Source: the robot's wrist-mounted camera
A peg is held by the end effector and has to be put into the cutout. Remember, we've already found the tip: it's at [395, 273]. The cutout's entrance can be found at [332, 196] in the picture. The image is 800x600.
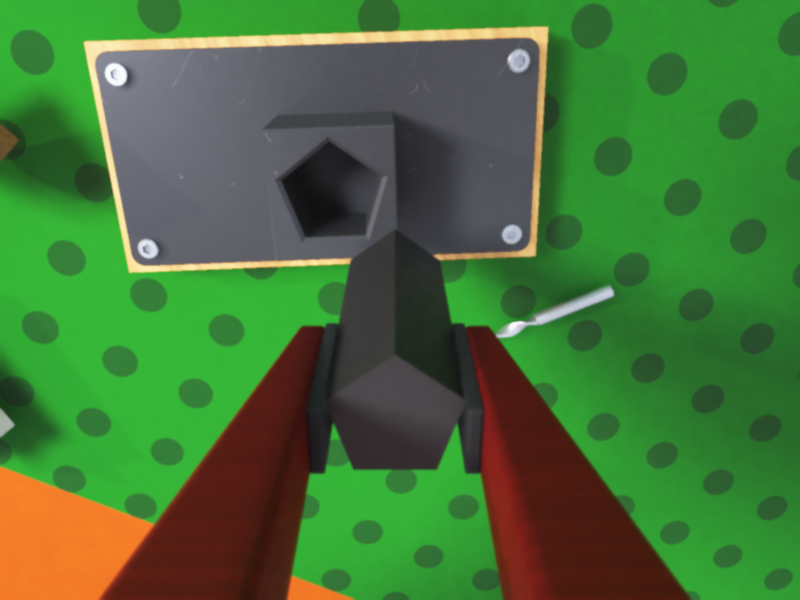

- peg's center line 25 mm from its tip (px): [395, 320]
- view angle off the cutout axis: 13.4°
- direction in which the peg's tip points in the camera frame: [0.00, -0.40, 0.92]

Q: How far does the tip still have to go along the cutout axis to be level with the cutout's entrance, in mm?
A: Hard to tell from nearly end-on: roughly 5 to 21 mm. A side view would settle it.
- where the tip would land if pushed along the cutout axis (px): [393, 257]
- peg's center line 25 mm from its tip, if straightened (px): [399, 318]

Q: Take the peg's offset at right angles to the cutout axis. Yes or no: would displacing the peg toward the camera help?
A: Yes

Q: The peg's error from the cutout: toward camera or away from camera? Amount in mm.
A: Away from camera, 14.4 mm.

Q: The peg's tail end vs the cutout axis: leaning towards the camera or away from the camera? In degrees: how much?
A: 0.7° away

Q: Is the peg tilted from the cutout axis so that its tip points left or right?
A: right

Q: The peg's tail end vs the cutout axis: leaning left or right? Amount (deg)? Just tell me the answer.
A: 2.0° left

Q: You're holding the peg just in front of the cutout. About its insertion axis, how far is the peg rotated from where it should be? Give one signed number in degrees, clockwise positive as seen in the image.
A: +1.7°

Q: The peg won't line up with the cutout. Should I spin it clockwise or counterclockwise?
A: Spin it 1.7° counterclockwise.
